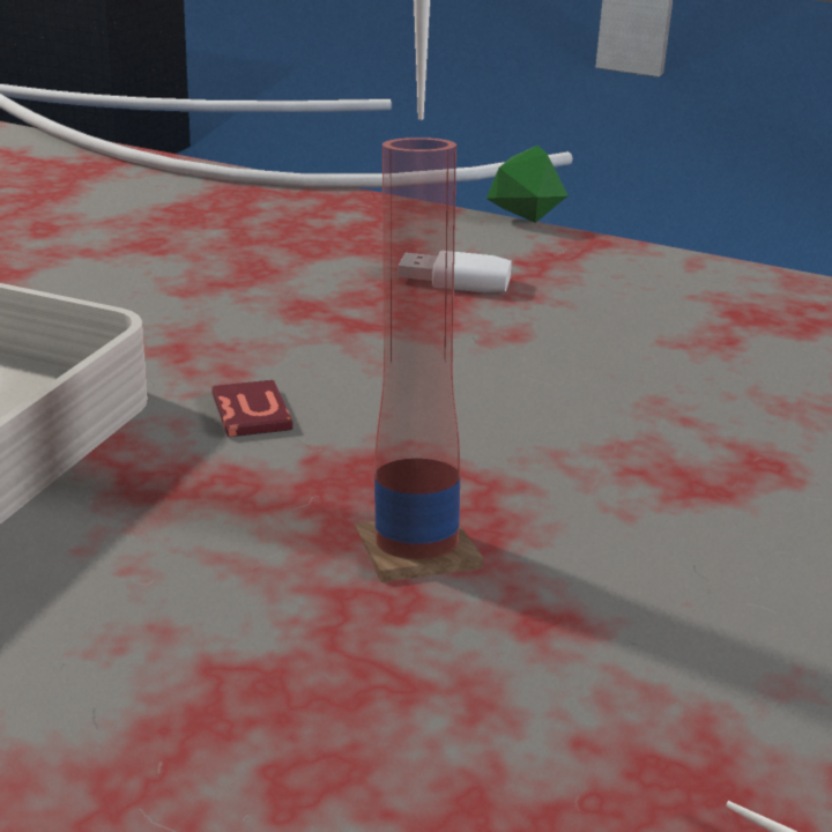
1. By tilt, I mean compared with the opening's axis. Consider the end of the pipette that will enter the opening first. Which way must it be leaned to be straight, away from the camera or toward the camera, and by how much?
Toward the camera, 4.2°
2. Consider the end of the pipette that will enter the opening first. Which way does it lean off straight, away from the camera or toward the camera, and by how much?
Away from the camera, 4.2°
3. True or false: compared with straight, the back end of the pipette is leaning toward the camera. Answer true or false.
true
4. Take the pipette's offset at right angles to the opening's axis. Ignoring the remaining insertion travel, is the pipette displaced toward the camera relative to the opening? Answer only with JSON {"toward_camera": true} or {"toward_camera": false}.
{"toward_camera": true}
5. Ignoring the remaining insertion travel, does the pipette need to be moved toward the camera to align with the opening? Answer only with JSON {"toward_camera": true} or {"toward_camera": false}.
{"toward_camera": false}
